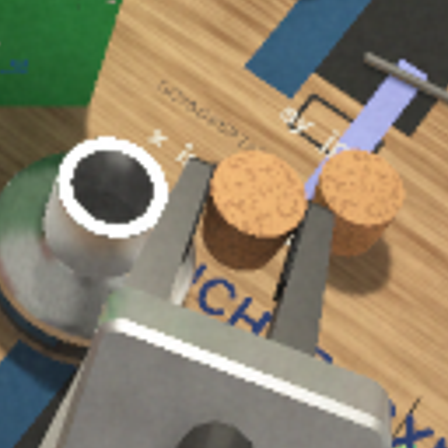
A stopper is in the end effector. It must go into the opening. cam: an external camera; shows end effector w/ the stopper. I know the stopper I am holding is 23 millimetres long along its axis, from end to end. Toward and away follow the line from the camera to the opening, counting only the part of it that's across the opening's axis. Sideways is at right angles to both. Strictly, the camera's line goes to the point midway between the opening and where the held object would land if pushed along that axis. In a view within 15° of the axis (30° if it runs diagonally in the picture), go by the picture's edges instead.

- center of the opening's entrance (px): (112, 186)
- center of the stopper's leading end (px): (239, 236)
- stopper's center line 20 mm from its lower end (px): (256, 198)
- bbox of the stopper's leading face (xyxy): [201, 202, 277, 271]
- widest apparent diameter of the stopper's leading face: 79 px
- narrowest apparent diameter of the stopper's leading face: 66 px
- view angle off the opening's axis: 30°
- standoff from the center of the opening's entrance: 16 mm
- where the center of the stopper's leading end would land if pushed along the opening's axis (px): (226, 264)
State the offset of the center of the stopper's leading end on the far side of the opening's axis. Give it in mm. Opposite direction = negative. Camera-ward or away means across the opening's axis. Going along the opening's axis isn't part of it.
-8
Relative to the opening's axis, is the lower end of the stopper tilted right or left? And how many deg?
0°
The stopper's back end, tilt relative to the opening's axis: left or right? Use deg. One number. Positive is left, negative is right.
0
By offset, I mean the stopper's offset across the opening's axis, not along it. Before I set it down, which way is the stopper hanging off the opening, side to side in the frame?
Right
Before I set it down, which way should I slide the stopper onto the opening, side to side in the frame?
Left
